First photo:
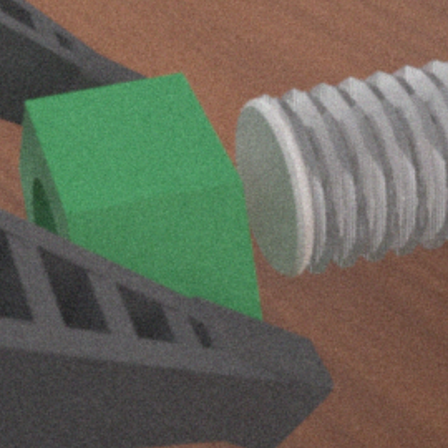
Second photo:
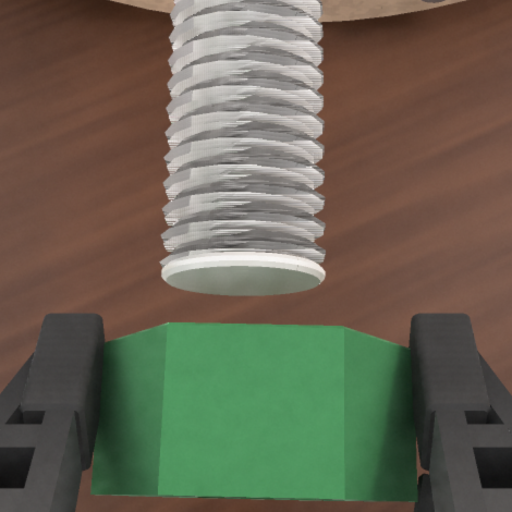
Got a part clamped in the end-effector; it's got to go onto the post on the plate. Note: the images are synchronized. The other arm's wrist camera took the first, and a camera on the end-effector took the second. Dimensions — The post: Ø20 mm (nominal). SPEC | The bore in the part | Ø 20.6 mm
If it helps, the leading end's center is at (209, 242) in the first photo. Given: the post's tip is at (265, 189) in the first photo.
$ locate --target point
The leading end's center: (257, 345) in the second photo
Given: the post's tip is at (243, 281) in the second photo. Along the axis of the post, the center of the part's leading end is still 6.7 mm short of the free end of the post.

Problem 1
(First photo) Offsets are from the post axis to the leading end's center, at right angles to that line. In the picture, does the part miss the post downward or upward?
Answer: It misses downward in the picture.

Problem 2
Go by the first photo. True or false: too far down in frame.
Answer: True
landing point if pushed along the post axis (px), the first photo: (269, 230)

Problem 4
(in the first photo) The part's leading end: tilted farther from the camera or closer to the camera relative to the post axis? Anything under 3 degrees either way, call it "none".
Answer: none
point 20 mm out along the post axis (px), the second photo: (240, 462)
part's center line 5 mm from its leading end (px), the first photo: (163, 251)
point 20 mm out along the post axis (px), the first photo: (82, 227)

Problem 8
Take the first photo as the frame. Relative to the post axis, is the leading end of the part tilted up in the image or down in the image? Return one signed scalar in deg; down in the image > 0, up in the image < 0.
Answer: 1

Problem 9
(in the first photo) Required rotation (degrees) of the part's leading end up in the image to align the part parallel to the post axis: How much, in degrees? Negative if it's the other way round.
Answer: 1

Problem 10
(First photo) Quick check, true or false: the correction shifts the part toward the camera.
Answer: True

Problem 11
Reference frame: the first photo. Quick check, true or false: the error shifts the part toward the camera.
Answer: False
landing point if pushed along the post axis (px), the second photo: (258, 288)
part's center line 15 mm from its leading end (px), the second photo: (254, 479)
